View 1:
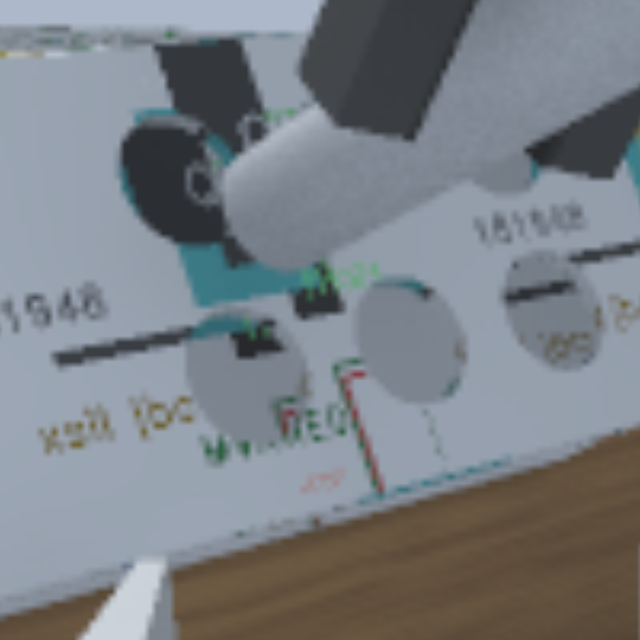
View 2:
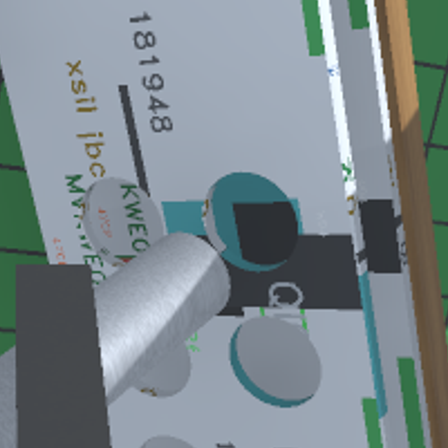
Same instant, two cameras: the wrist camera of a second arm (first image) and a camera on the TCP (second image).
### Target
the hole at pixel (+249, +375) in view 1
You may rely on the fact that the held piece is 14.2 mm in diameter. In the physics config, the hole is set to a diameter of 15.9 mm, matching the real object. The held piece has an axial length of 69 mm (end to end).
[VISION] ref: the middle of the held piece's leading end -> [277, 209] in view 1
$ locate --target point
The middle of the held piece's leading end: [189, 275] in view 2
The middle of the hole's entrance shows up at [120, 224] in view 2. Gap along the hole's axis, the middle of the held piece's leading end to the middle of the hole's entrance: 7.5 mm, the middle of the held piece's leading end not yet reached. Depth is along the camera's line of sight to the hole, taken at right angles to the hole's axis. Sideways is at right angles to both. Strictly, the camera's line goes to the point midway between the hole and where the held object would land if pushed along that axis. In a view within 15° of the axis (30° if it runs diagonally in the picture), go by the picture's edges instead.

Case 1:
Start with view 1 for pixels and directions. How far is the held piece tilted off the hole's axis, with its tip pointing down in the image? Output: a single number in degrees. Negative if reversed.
-4
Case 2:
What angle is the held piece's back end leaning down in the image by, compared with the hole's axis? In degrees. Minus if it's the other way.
+4
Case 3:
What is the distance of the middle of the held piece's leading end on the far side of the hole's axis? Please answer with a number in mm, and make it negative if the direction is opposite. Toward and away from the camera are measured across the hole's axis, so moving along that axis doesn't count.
+10.7
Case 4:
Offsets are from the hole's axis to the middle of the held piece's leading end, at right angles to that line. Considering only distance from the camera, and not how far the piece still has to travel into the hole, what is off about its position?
It is too far from the camera
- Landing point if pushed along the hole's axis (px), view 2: [213, 256]
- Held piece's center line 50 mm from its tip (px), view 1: [590, 19]
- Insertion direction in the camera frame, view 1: [-0.51, 0.25, 0.82]
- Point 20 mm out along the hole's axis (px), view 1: [343, 313]
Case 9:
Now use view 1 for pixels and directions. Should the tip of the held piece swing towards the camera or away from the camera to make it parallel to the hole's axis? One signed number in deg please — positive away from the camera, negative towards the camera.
+1
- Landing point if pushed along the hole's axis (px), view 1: [244, 234]
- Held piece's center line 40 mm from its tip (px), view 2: [25, 405]
